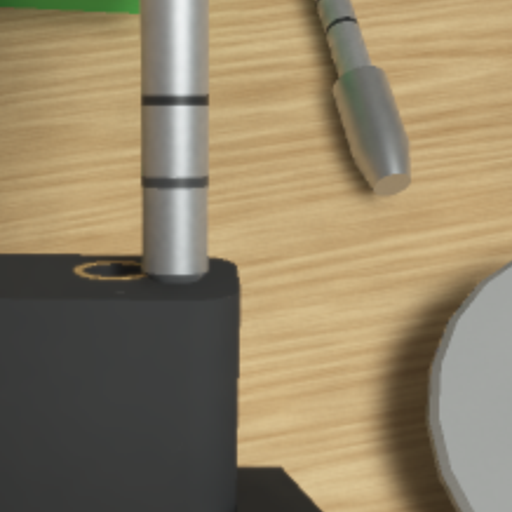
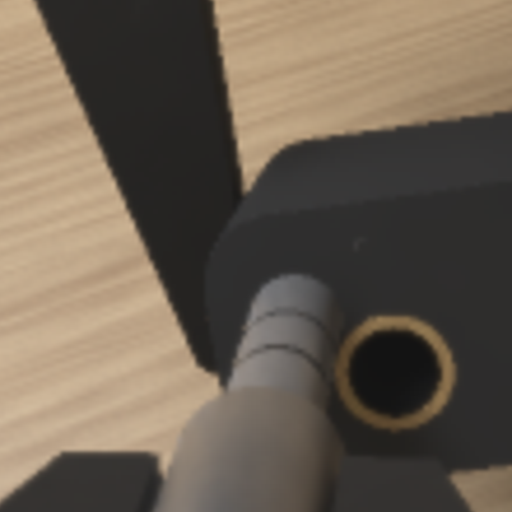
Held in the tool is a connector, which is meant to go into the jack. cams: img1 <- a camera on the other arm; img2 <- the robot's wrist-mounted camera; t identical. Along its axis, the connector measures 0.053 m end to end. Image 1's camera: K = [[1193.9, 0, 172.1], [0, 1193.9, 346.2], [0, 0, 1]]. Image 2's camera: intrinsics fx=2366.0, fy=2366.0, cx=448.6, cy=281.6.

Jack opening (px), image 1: (115, 270)
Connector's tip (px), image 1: (175, 279)
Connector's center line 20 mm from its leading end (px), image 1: (174, 67)
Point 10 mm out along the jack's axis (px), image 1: (114, 171)
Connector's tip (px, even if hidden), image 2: (297, 314)
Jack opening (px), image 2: (394, 372)
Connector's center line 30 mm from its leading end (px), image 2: (260, 468)
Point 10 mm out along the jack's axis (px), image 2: (386, 411)
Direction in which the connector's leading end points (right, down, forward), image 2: [0.01, -0.28, 0.96]
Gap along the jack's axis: 0.3 mm
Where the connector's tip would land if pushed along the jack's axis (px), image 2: (297, 314)
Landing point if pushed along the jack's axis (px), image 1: (175, 282)
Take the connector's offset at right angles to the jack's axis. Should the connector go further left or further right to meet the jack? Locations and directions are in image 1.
left
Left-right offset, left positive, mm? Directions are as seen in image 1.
-5.9 mm
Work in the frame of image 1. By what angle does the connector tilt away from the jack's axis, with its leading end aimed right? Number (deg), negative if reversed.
0.5
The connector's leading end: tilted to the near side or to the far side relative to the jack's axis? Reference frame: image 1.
Near side
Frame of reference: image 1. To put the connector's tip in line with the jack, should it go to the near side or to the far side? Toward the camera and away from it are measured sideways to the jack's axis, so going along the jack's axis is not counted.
Far side
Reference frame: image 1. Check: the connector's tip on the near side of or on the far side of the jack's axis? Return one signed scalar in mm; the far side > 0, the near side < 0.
-5.4
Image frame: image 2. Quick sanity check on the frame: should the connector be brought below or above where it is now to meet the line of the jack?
Below
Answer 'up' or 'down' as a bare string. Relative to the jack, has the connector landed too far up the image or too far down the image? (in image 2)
up
